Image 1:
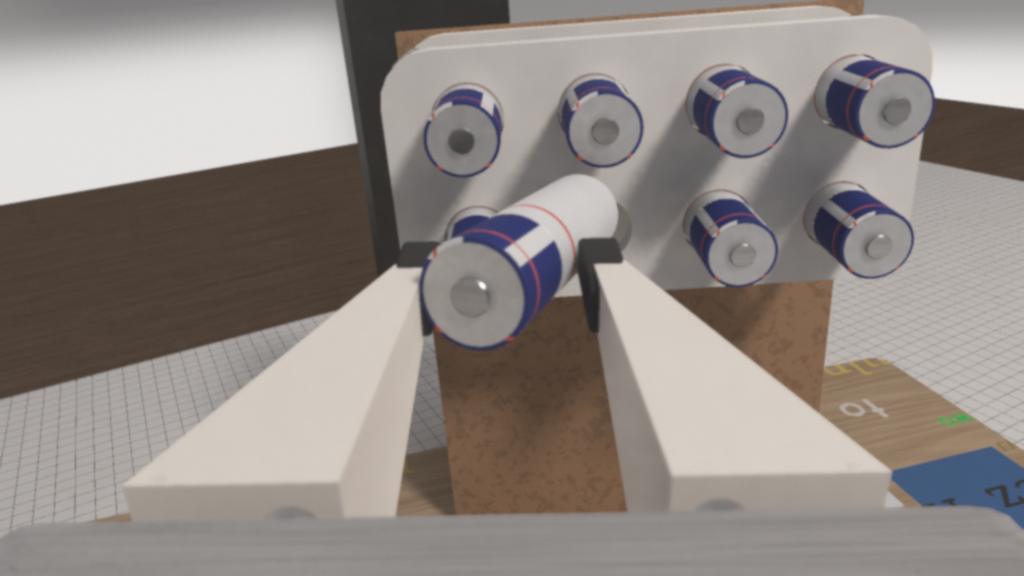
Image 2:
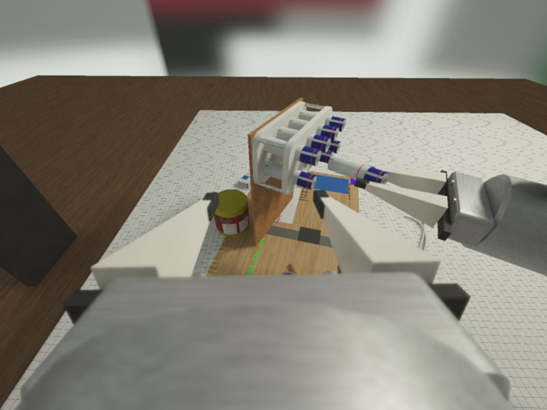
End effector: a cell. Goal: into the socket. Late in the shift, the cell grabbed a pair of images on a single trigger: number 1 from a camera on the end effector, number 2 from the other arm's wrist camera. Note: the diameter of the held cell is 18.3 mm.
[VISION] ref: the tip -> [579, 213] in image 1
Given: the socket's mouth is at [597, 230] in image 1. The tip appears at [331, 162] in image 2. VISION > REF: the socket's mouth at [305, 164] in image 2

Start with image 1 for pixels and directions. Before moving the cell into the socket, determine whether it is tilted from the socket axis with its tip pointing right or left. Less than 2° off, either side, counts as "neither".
Right
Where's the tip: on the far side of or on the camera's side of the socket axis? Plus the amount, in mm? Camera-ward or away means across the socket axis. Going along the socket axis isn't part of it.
18.3 mm to the camera's side
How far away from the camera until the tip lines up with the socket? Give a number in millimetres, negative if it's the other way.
18.3
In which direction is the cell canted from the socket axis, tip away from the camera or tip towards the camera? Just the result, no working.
Away
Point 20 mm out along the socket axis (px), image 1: [605, 256]
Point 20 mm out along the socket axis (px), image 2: [319, 168]
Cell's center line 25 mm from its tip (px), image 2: [350, 169]
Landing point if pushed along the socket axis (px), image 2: [304, 155]
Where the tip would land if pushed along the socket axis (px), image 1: [568, 173]
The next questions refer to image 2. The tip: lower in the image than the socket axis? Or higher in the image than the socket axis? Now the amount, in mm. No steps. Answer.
10.5 mm higher
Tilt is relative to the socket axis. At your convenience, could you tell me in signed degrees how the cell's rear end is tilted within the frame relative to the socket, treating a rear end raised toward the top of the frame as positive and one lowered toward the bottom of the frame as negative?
-3°
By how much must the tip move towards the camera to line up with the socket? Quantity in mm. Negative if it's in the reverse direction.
-15.3
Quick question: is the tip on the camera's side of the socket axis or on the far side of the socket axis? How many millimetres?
15.3 mm to the camera's side
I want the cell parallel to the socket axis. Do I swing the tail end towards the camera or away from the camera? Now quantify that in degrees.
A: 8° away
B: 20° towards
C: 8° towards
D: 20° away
D
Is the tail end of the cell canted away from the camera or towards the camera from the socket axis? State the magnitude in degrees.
20° towards
